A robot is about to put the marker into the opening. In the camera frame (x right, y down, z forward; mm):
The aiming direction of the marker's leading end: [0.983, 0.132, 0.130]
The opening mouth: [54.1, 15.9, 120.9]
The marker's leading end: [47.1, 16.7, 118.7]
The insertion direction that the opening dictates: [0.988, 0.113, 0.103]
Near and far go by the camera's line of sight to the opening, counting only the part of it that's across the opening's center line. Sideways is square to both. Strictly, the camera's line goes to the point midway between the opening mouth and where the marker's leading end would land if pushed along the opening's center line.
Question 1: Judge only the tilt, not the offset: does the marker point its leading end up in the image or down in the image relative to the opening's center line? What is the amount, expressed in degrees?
Down, 1°
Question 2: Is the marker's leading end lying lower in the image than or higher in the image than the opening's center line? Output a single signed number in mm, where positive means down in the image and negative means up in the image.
1.8
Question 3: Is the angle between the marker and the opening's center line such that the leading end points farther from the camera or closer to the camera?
Farther
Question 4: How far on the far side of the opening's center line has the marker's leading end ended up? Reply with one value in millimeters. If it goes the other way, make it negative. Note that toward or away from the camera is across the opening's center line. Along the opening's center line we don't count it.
-1.3
